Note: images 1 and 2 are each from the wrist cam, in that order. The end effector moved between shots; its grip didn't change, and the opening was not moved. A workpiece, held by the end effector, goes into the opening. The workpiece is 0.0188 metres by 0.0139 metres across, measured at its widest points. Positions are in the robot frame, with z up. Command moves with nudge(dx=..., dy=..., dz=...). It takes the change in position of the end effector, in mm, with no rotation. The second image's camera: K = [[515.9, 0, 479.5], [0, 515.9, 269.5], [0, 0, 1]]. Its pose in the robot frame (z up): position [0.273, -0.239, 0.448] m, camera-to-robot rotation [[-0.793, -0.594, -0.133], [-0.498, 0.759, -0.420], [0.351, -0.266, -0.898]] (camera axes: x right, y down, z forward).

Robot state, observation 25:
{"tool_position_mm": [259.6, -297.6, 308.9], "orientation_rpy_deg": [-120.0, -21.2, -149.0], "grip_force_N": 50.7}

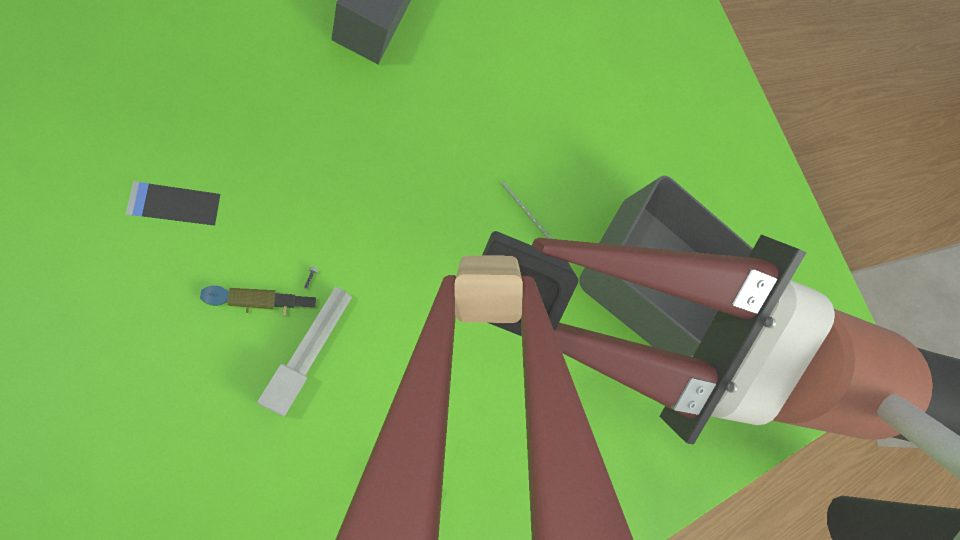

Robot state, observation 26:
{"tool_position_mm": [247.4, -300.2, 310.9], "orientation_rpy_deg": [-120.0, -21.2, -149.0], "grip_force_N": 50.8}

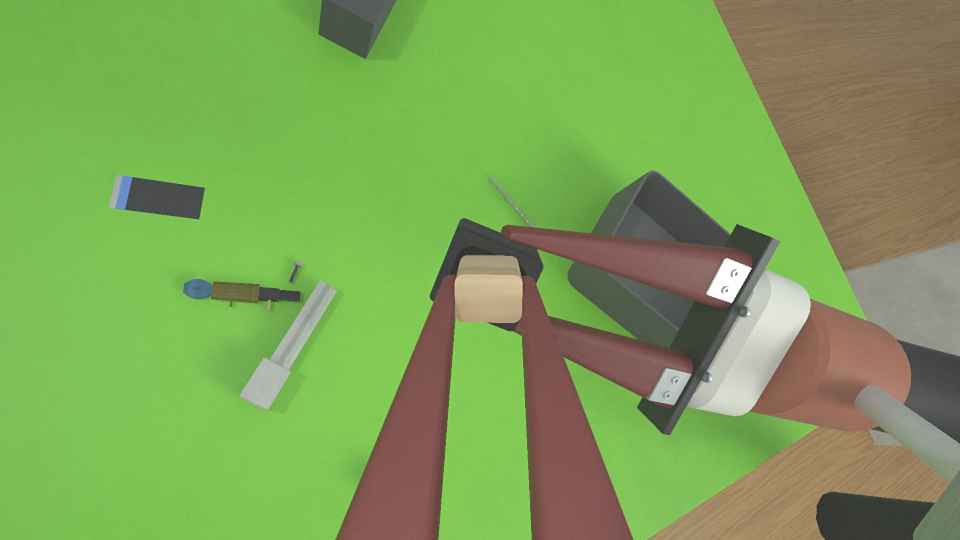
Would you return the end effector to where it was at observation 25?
nudge(dx=12.2, dy=2.6, dz=-2.0)
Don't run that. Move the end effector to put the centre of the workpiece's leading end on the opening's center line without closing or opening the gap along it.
nudge(dx=-0.9, dy=2.1, dz=-1.6)
